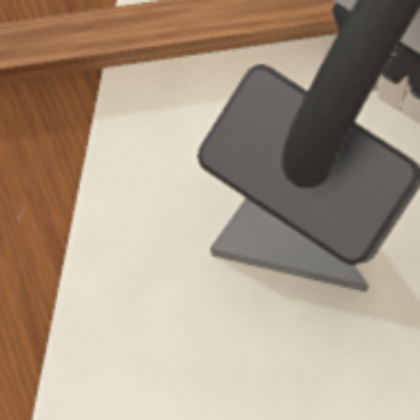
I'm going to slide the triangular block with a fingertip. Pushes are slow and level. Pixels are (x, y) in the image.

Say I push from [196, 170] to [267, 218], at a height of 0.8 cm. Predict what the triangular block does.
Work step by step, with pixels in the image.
In the image, it goes mostly right.
The center of mass is at [284, 233].
The push's line passes through the center of mass.
Pushing right, through the center of mass, slides it with almost no turn.
Answer: It slides along with almost no turn.
